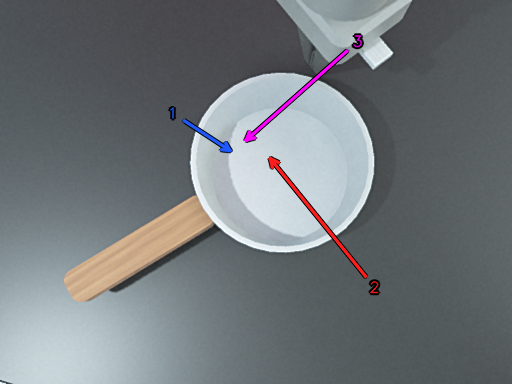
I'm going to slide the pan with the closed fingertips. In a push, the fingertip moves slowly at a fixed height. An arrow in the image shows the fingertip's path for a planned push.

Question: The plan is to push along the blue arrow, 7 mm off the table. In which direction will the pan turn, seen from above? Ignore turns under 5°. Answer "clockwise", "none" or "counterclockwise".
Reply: none
